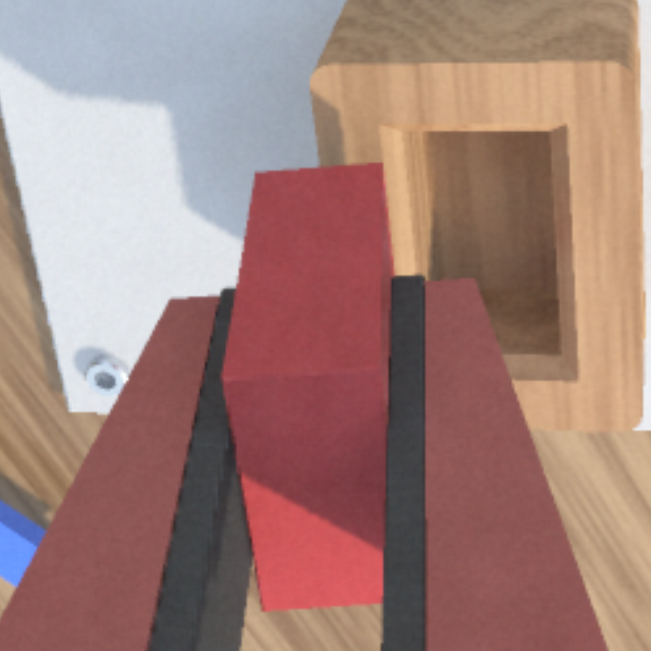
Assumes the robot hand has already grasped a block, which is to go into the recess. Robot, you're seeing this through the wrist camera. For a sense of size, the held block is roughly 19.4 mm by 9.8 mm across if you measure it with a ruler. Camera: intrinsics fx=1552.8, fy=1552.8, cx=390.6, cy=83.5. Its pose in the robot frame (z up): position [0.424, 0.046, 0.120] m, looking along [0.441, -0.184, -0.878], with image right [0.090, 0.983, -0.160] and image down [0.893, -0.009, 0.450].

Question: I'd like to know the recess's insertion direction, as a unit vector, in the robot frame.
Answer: [0.00, 0.00, -1.00]
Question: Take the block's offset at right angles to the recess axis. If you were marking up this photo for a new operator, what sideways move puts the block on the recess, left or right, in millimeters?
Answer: Right, 11.1 mm
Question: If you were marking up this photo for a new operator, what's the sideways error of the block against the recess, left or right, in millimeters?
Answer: Left, 11.1 mm
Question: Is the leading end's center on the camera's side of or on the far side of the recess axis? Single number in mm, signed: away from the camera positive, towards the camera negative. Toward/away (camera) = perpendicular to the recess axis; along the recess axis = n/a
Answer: +2.8
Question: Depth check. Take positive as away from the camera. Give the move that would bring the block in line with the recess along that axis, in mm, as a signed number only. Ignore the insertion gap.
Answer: -2.8
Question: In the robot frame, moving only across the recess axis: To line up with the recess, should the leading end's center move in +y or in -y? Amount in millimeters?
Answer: 11.4 mm +y
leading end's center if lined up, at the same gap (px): x=477, y=281
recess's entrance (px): x=482, y=256
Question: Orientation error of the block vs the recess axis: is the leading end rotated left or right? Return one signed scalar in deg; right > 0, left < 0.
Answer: -8.7
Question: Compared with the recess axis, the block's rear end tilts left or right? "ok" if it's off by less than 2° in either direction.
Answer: right
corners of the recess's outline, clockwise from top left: x=399, y=140, x=548, y=140, x=560, y=366, x=421, y=363
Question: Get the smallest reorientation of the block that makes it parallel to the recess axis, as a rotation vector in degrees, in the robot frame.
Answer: [9, 0, 0]
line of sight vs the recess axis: 33.8°
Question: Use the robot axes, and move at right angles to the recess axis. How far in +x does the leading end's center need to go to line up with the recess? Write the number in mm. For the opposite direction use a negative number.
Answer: +0.7
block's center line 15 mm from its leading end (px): x=324, y=391
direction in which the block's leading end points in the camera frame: [0.00, -0.44, 0.90]
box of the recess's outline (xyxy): [399, 140, 560, 366]
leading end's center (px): x=332, y=272
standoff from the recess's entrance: 3.5 mm
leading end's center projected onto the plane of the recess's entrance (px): x=341, y=248
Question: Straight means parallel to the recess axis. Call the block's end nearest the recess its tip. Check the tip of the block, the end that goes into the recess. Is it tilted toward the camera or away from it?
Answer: Away from it
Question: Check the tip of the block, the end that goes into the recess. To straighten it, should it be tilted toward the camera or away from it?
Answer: Toward the camera
